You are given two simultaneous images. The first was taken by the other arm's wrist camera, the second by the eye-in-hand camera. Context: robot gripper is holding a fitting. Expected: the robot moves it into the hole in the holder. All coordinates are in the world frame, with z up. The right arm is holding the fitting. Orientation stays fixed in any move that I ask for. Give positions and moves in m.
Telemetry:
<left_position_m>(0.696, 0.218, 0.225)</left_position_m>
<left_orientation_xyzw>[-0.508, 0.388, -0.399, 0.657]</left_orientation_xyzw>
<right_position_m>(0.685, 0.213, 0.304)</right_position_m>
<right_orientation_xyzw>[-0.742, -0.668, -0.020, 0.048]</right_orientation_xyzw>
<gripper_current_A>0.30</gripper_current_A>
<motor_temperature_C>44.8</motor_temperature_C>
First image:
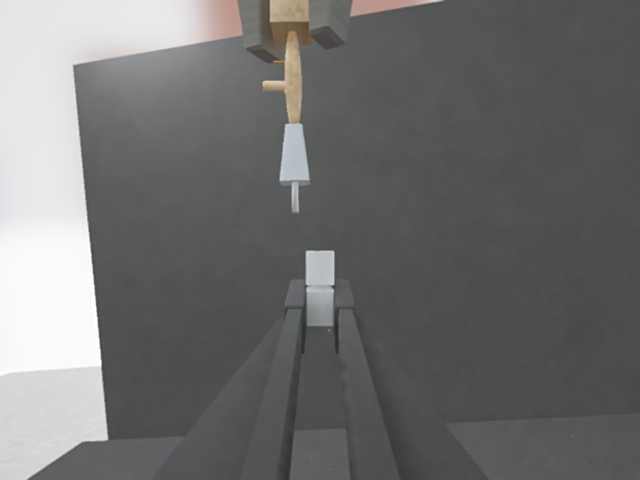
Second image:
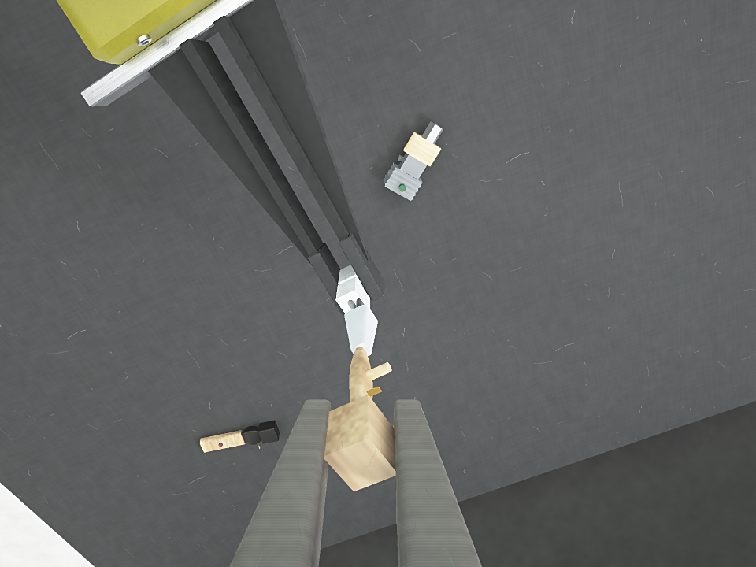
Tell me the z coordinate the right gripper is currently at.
0.304 m
